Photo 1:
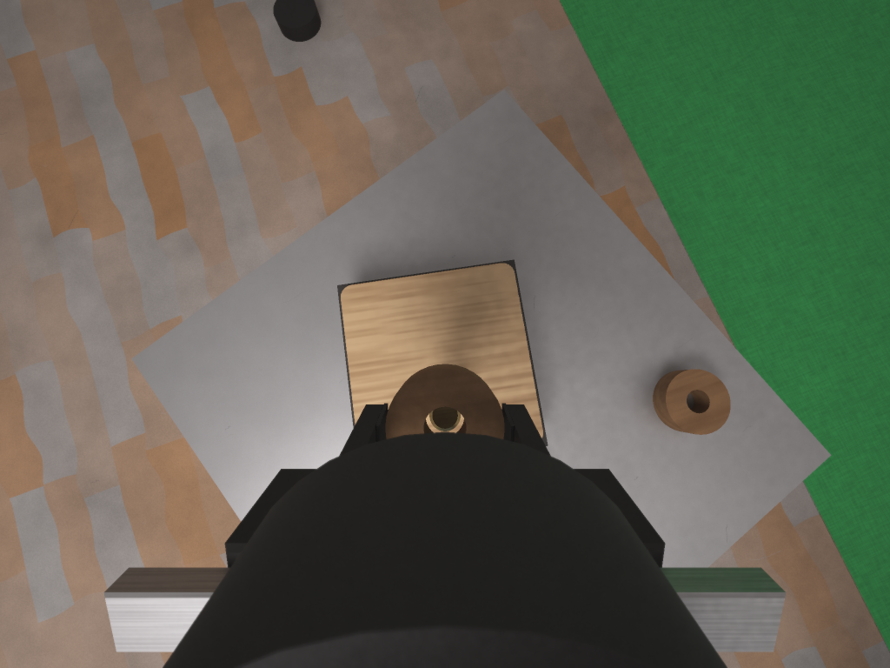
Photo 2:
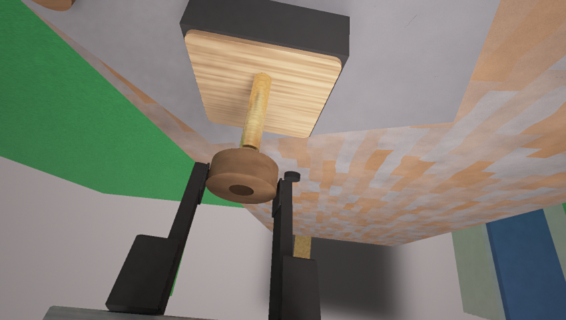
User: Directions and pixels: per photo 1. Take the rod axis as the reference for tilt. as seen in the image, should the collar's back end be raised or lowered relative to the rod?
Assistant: it should be raised.

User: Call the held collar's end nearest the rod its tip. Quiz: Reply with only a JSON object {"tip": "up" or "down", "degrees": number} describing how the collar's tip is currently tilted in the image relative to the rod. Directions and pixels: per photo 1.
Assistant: {"tip": "up", "degrees": 9}

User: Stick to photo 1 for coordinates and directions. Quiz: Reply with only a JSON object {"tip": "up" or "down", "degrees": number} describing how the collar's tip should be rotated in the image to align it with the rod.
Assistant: {"tip": "down", "degrees": 9}
